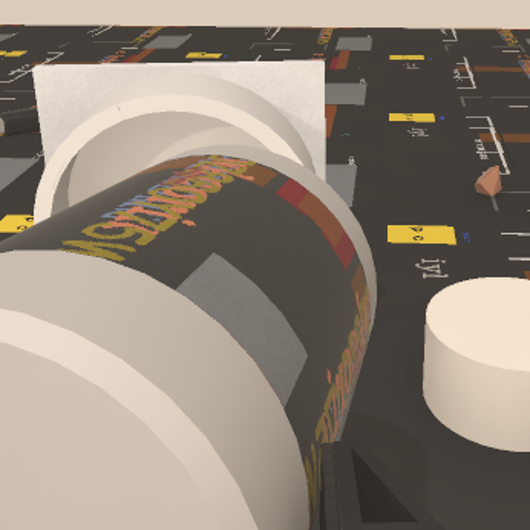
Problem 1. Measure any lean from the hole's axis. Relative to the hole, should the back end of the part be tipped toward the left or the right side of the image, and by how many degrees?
Toward the right side, 14 degrees

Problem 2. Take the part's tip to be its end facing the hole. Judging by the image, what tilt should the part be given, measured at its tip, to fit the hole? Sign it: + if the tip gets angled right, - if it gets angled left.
-14°

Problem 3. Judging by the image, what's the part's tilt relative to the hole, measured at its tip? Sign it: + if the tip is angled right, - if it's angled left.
14°

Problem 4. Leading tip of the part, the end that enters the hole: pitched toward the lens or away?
Away

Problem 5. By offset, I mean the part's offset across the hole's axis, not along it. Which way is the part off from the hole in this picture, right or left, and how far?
Right, 14.8 mm

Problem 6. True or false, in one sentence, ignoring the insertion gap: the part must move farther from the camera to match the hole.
True, it must move farther from the camera.

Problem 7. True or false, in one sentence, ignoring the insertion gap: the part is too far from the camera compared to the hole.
False, it is not too far from the camera.

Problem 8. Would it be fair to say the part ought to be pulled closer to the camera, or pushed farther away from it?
pushed
